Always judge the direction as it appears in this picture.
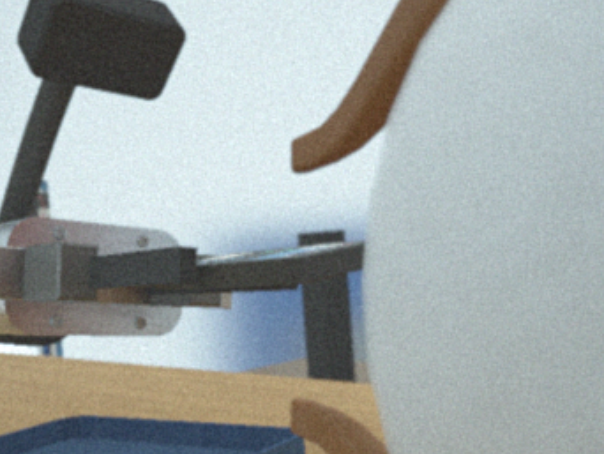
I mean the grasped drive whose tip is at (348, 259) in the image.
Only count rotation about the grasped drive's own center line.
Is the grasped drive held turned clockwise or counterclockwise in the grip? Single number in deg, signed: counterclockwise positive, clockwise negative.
13.3
